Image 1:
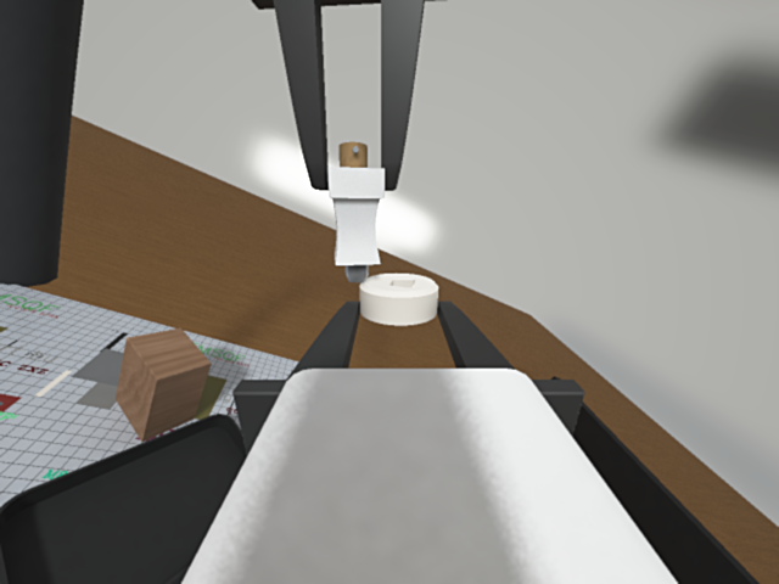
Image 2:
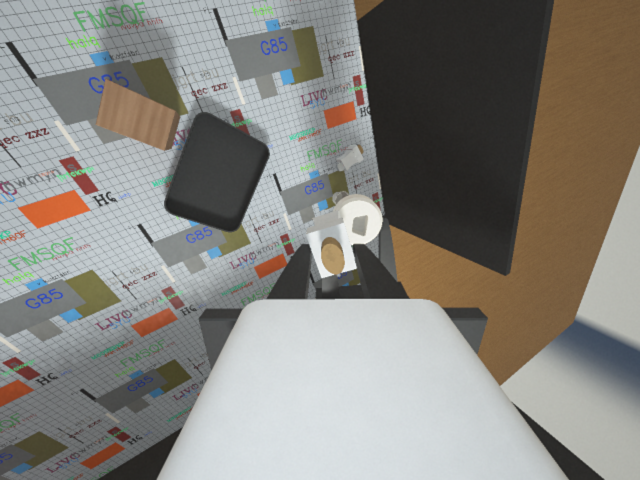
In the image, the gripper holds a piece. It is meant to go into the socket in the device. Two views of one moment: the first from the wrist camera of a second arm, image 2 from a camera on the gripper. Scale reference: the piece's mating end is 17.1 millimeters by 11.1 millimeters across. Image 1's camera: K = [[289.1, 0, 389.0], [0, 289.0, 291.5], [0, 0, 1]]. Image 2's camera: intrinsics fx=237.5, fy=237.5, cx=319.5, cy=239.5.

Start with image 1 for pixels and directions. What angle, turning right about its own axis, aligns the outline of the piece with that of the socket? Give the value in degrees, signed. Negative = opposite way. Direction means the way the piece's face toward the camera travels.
-22.6

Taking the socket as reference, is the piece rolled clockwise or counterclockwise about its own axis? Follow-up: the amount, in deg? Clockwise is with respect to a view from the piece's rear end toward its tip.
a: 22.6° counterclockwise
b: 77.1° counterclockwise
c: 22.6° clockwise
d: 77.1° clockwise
a

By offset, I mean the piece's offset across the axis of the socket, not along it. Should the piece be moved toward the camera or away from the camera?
toward the camera

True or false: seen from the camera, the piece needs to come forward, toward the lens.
True

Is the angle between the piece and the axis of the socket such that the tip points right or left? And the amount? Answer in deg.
right, 0.1°

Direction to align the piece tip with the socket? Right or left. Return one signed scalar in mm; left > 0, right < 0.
-23.9

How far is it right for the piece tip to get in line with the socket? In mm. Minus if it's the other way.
23.9
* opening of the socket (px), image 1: [402, 282]
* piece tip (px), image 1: [356, 279]
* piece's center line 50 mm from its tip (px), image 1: [353, 177]
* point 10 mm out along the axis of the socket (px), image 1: [402, 263]
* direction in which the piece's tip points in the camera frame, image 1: [-0.01, 0.96, 0.29]
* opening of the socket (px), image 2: [359, 225]
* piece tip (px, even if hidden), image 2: [330, 225]
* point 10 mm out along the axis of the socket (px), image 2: [361, 229]
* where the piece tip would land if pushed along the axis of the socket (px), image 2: [330, 225]
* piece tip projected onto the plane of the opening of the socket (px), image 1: [356, 280]
